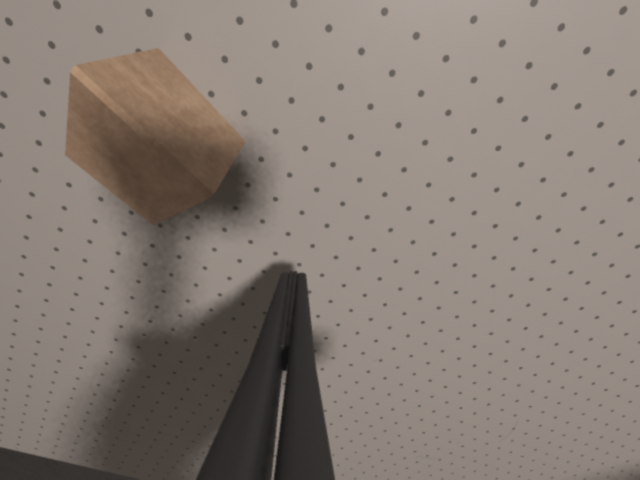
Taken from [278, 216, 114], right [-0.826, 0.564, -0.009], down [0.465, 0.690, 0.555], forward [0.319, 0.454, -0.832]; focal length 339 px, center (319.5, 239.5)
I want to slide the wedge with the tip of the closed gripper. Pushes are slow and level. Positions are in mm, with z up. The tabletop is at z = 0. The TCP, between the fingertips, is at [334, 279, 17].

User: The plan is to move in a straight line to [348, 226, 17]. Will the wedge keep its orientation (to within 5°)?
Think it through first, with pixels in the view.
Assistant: The push goes from [294, 282] to [158, 195].
In the view, it goes mostly left.
The center of mass is at [152, 147]. Projected to the push's height, it's at [148, 150].
The push's line passes below the center of mass.
Pushing left, below the center of mass, turns it clockwise.
Answer: No.

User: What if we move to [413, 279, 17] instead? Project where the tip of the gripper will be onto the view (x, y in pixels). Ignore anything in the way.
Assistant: [154, 356]

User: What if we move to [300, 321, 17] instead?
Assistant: [425, 313]

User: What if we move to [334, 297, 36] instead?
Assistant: [319, 350]
